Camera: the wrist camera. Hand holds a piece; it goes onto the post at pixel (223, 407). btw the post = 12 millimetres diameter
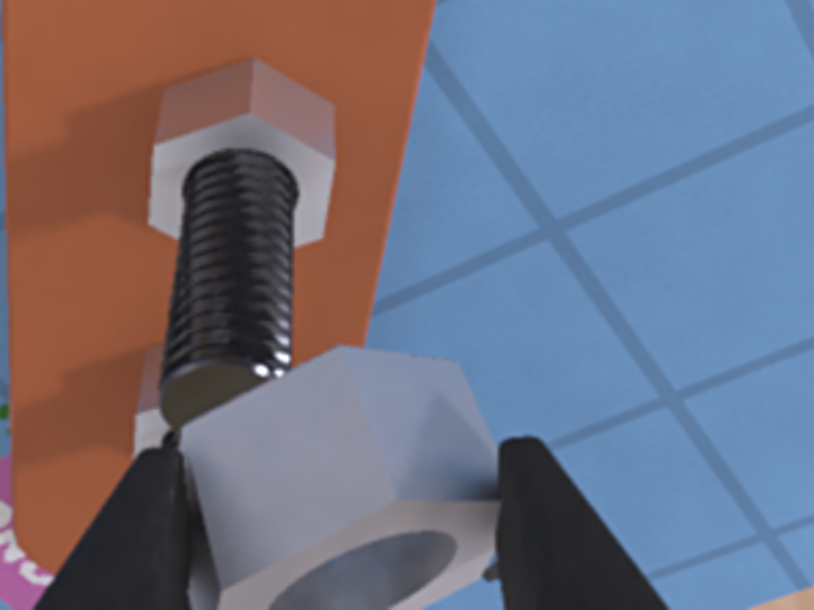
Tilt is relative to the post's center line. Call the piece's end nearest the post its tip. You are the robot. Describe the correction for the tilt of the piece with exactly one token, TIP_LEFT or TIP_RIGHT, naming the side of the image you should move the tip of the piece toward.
TIP_RIGHT

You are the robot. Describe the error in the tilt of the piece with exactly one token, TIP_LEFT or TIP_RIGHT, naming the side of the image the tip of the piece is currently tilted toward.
TIP_LEFT

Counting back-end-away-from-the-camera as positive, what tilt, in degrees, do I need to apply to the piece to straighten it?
-10 degrees

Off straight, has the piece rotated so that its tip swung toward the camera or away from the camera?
Toward the camera

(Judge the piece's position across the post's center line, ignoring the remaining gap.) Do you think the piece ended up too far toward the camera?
Yes

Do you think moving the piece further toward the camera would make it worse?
Yes

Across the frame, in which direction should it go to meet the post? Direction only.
left

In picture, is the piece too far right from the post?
Yes

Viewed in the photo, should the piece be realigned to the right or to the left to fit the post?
Left
